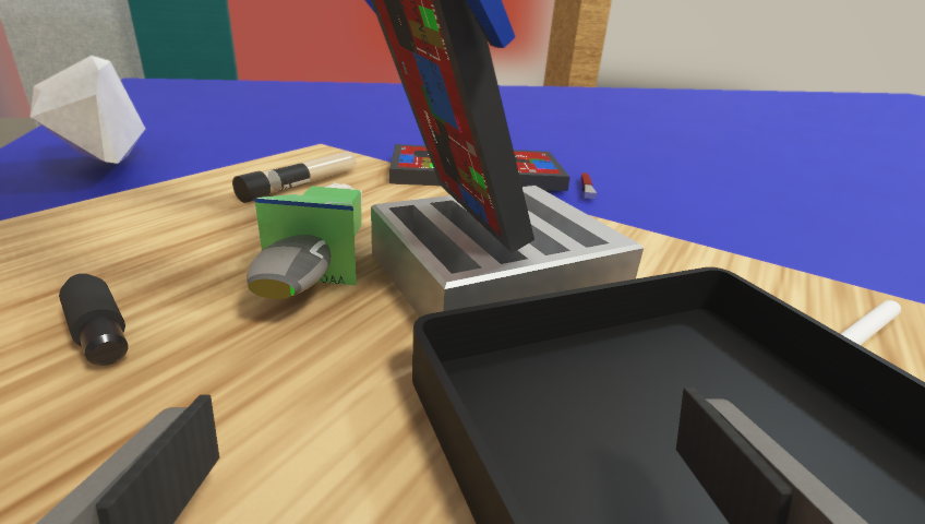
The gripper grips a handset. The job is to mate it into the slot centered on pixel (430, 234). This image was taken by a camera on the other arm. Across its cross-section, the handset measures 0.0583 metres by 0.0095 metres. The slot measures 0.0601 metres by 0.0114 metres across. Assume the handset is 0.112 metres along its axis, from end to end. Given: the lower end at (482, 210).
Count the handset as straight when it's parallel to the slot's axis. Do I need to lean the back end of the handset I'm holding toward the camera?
No.

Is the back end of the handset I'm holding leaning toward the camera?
Yes.

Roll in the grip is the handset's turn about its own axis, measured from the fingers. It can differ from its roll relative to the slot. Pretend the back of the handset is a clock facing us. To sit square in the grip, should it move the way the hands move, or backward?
It should move backward, 3°.

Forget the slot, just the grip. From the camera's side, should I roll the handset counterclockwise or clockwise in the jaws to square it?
counterclockwise

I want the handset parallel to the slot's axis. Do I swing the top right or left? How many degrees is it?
right, 19 deg

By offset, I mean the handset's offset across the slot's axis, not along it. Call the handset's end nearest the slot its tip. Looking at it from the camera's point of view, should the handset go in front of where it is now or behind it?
front

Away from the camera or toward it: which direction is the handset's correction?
Toward the camera.

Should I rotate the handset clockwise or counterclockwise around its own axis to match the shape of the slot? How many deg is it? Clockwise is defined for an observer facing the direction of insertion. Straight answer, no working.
counterclockwise, 1 deg

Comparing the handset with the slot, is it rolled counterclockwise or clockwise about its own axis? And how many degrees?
clockwise, 1 deg
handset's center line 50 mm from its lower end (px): (445, 91)
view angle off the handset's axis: 53 deg
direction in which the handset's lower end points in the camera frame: [0.27, 0.70, 0.66]
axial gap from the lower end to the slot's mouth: 7 mm
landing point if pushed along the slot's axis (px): (481, 226)
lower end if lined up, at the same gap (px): (430, 218)
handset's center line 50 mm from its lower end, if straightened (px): (494, 74)
